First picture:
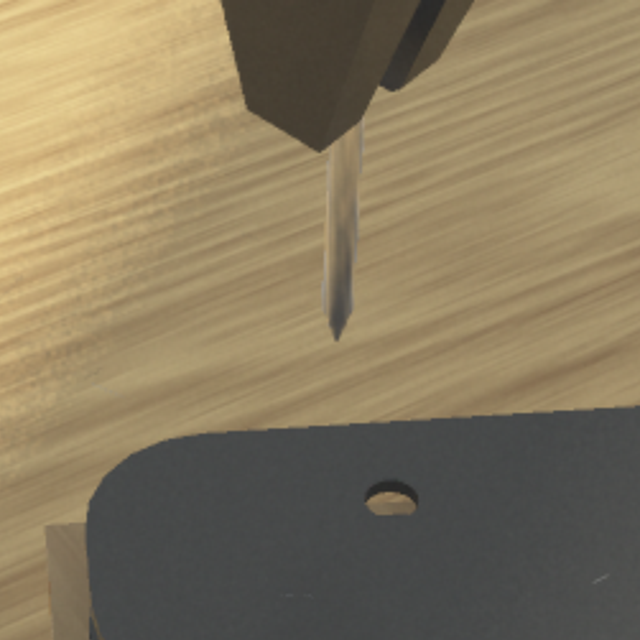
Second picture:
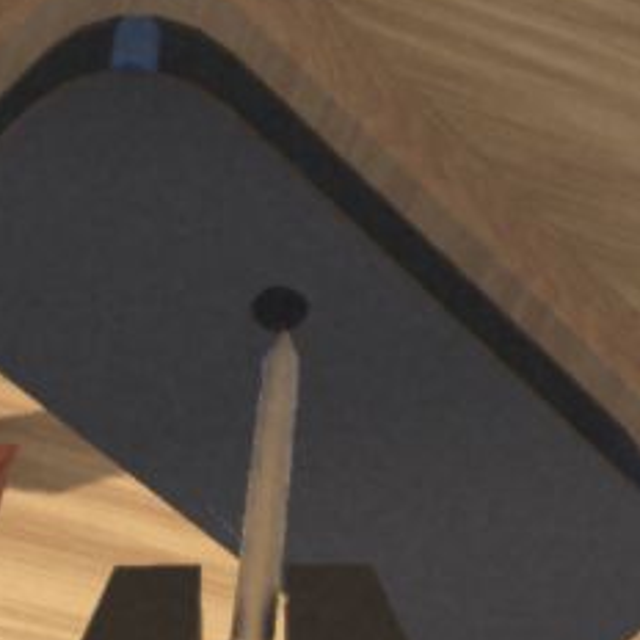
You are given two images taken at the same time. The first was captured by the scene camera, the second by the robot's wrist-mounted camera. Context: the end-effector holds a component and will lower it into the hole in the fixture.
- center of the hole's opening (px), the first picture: (392, 497)
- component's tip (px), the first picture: (336, 339)
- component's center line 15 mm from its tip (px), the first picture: (341, 236)
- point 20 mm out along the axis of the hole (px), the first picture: (404, 359)
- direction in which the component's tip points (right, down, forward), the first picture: [0.01, 0.56, 0.83]
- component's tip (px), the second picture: (285, 332)
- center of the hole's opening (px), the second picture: (279, 311)
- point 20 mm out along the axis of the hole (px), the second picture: (283, 420)
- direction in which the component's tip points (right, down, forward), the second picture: [0.08, -0.57, 0.82]
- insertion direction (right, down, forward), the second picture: [0.00, -0.53, 0.85]
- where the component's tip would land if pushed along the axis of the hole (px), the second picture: (281, 239)
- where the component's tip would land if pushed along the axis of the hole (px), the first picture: (328, 463)
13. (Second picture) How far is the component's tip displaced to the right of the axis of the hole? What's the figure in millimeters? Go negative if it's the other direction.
0.5
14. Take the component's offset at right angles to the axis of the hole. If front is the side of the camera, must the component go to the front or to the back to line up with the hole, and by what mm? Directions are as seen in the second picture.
To the back, 8.8 mm.
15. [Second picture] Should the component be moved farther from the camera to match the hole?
Yes
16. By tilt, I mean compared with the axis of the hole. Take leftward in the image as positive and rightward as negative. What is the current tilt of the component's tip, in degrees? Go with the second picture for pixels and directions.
-5.0°
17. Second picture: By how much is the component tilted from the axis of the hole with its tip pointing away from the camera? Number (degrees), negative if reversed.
-2.6
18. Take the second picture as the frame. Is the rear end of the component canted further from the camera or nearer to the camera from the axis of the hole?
further
